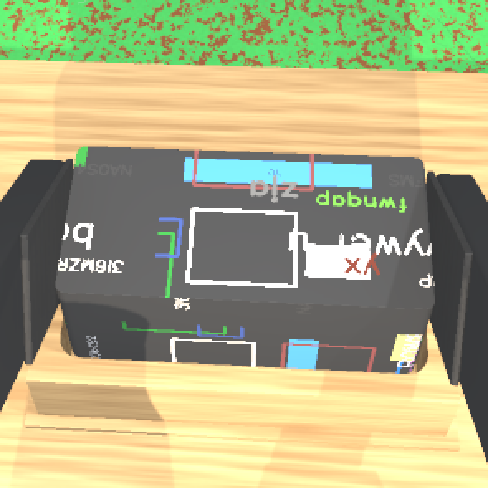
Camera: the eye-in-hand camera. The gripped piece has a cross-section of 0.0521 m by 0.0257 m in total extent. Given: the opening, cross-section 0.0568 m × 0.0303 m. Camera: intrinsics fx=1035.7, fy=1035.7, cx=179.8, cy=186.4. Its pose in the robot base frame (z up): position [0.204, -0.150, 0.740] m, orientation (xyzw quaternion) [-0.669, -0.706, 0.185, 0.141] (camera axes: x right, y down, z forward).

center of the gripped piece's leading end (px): [243, 292]
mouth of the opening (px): [244, 280]
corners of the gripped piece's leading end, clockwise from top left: [91, 218], [405, 231], [414, 374], [71, 357]
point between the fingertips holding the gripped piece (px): [246, 220]
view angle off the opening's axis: 30.5°
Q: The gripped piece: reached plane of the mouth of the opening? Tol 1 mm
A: yes
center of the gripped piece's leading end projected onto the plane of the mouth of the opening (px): [243, 292]
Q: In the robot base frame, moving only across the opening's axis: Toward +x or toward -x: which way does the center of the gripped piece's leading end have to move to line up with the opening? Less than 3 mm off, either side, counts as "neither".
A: neither
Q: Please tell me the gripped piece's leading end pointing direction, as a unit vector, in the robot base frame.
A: [0.15, 0.00, -0.99]
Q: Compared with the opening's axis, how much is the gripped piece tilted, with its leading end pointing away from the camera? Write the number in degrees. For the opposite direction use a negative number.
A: 0.1
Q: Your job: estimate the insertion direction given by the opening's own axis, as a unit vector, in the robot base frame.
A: [0.15, 0.00, -0.99]
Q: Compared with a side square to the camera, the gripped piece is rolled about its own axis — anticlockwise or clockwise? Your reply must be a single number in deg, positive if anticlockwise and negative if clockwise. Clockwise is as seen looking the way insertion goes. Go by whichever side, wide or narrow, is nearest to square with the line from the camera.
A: -0.9
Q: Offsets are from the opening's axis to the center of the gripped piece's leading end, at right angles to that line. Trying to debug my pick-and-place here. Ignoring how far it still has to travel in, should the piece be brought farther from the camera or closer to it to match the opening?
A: Farther
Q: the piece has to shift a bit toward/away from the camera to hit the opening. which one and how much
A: away, 2.2 mm
